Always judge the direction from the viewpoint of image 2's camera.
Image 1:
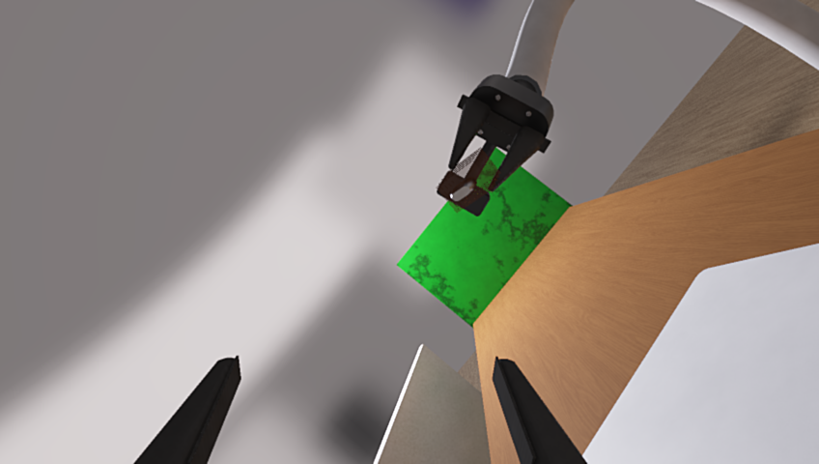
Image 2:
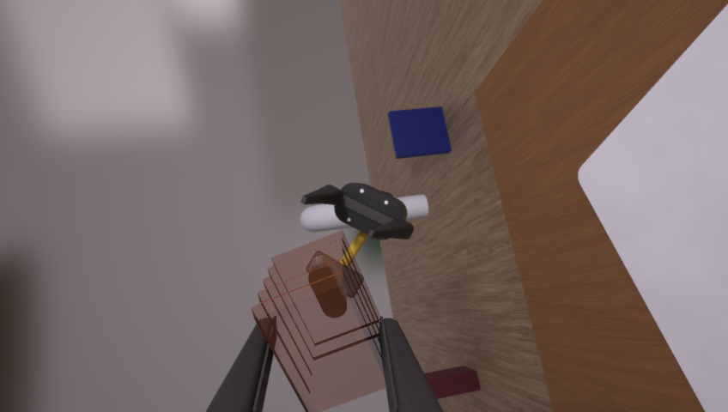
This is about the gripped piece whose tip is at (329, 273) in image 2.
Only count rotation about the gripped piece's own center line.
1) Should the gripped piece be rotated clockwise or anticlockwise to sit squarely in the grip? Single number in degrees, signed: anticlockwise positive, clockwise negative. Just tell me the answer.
-24
